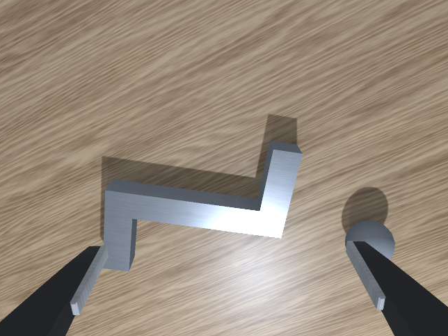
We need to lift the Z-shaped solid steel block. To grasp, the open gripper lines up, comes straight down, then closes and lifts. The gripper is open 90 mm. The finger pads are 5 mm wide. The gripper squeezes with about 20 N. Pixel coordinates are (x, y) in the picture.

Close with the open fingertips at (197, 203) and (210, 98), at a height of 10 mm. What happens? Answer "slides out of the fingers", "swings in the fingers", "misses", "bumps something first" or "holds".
bumps something first
